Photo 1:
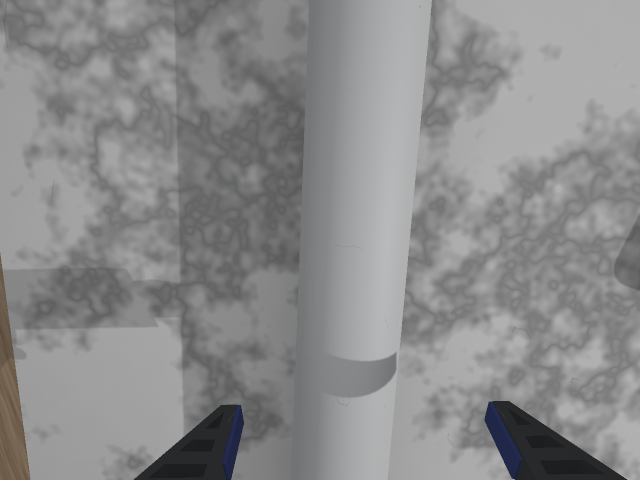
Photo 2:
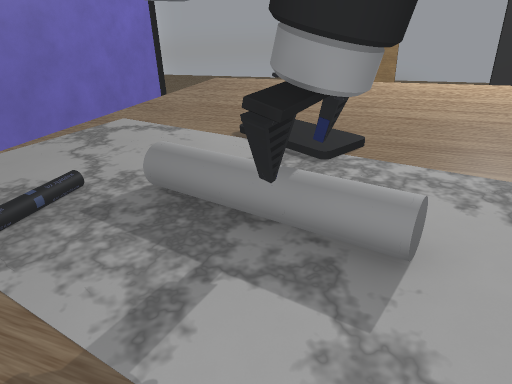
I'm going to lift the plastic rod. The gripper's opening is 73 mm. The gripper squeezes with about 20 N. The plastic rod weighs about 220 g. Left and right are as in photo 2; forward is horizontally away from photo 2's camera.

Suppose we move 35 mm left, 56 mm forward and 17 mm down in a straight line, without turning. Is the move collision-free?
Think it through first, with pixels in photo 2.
Path of the gripper's tip: (296, 156) to (245, 154)
Height above the table: 47 mm to 30 mm
After 51 mm, a finger hits the plastic rod at (235, 173).
Answer: No.
